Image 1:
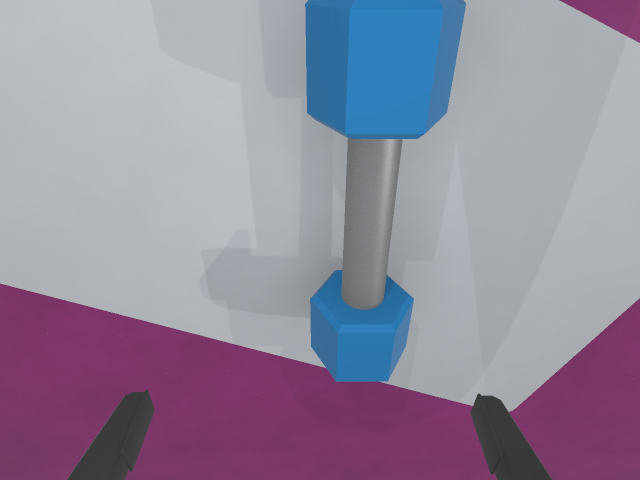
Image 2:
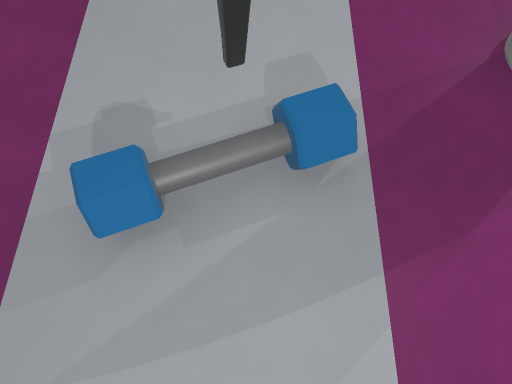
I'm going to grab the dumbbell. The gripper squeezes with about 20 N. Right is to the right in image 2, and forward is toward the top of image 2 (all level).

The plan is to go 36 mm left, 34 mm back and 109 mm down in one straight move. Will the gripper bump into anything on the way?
No.
